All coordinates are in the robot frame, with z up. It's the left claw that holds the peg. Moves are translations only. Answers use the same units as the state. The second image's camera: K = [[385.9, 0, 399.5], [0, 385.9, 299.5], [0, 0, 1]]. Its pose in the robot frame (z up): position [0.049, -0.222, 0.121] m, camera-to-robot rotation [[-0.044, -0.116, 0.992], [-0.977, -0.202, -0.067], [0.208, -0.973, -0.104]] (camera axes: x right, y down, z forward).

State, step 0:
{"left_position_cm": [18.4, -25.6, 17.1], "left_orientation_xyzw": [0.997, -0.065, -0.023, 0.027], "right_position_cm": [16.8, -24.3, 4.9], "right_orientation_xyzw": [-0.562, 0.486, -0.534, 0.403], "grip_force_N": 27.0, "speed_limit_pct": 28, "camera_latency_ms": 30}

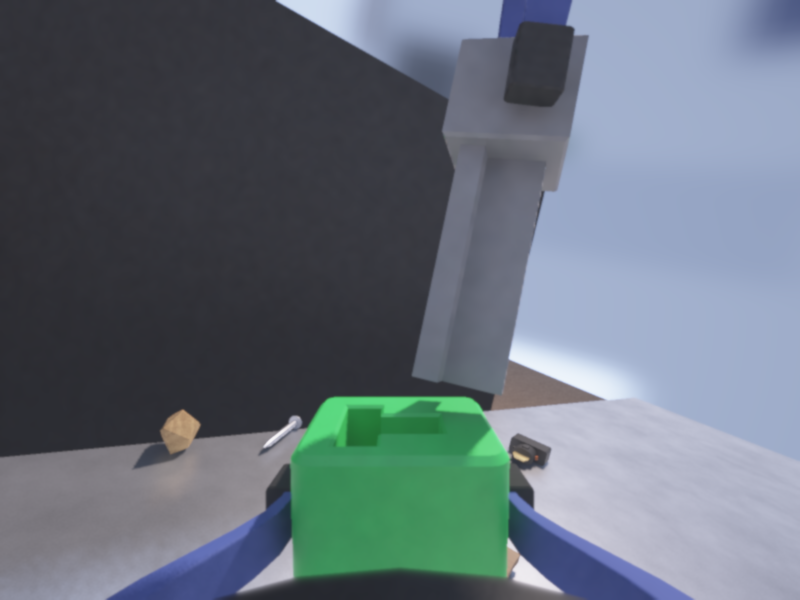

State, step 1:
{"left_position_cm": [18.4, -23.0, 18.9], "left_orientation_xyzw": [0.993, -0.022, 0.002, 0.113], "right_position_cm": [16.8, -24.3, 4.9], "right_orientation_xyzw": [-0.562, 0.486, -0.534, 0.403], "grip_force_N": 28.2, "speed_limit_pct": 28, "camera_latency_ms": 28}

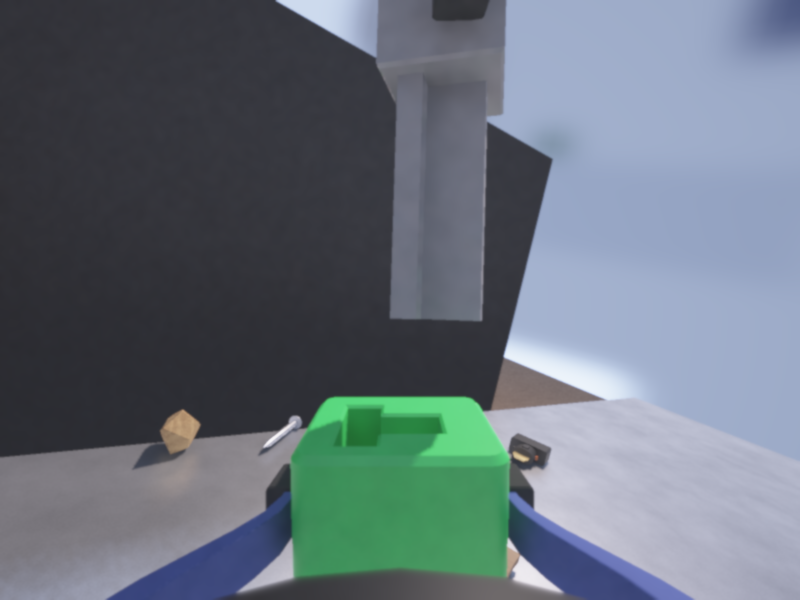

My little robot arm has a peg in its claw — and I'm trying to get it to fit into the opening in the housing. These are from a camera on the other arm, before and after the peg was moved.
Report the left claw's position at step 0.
[18.4, -25.6, 17.1]

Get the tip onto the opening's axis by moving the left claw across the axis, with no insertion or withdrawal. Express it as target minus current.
[-1.1, 1.6, -0.3]
